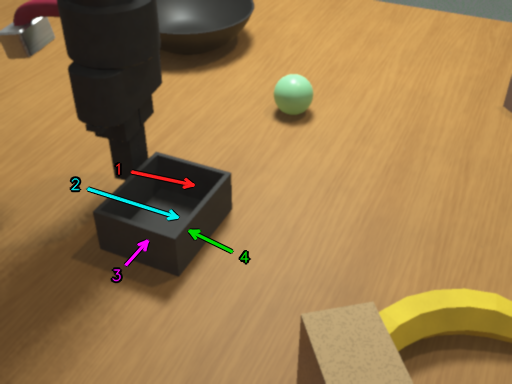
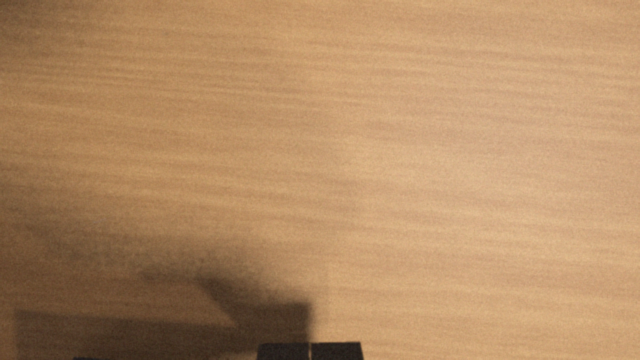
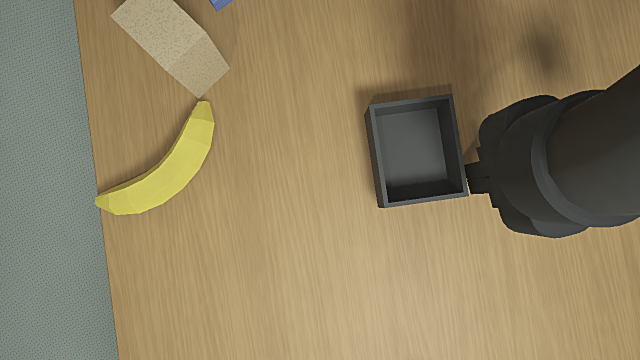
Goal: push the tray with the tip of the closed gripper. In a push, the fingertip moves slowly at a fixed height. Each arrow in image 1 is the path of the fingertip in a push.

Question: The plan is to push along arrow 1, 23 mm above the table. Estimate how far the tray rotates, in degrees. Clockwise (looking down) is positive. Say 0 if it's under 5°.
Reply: 37
